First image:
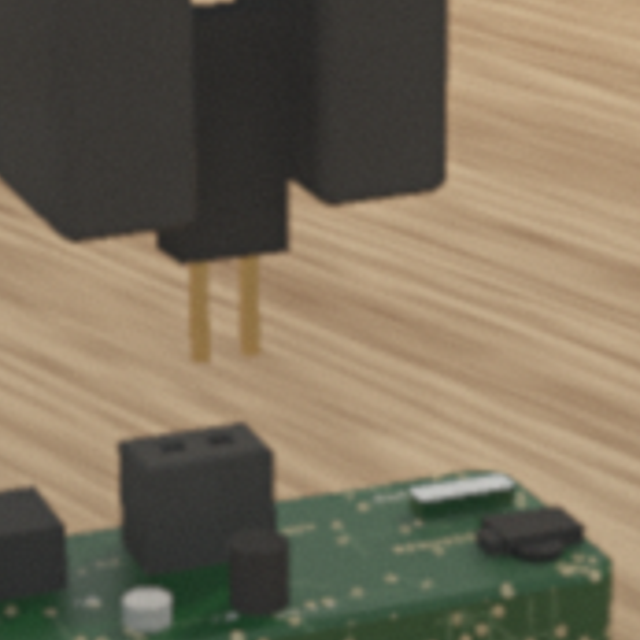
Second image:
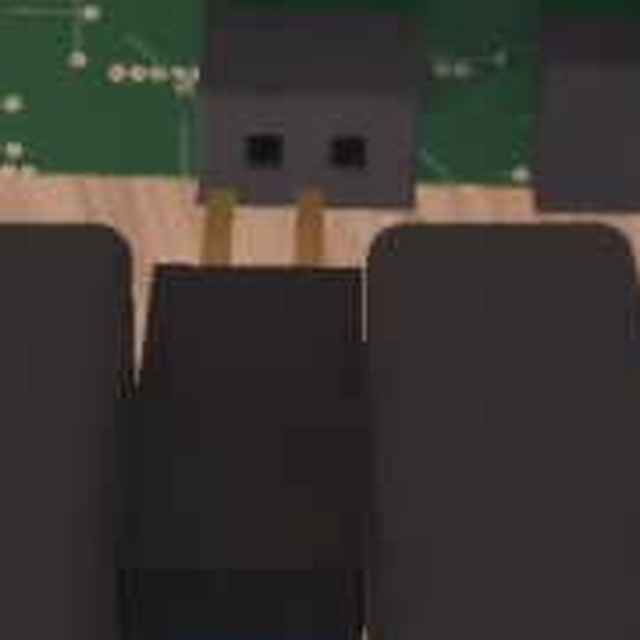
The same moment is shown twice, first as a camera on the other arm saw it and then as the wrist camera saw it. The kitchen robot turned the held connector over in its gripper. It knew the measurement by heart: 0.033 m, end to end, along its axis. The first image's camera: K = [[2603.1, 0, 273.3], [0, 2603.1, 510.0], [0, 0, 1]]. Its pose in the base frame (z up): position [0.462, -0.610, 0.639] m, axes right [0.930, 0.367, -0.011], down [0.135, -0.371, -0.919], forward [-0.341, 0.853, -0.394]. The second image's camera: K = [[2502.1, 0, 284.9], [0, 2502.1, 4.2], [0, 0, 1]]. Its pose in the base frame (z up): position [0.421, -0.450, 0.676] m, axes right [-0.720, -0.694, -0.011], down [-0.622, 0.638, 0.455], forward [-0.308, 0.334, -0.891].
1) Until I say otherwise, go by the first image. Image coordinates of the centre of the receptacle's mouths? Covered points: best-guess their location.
x=195, y=443

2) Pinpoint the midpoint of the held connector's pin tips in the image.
x=225, y=357

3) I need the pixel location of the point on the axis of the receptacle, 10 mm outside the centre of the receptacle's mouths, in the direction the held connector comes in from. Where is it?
x=193, y=345

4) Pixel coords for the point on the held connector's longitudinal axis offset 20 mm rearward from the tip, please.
x=221, y=150

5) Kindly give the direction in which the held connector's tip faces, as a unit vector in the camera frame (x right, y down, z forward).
[0.01, 0.94, 0.35]

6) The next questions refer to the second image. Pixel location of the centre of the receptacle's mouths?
x=307, y=153

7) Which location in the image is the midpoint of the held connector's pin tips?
x=266, y=199

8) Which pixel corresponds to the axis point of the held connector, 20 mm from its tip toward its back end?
x=252, y=425

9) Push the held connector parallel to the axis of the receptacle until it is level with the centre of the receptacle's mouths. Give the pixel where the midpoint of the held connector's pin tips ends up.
x=268, y=119

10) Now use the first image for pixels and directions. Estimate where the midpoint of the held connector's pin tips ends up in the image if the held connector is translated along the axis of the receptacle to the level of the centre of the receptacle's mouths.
x=227, y=447

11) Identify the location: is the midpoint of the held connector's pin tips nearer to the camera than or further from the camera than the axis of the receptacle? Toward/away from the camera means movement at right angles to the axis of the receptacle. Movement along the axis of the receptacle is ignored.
Nearer

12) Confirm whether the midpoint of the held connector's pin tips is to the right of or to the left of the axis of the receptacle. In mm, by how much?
Right, 3.0 mm

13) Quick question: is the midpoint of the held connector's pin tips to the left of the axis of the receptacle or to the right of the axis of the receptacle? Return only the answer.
Right

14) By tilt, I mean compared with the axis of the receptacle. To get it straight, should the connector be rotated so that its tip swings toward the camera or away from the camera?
Away from the camera

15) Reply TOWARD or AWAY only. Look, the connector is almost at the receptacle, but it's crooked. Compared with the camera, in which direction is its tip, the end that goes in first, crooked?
TOWARD

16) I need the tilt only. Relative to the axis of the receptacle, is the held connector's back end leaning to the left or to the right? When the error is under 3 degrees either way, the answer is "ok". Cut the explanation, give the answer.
ok

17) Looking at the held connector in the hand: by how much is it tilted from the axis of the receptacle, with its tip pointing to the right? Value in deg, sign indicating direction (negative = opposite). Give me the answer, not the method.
0
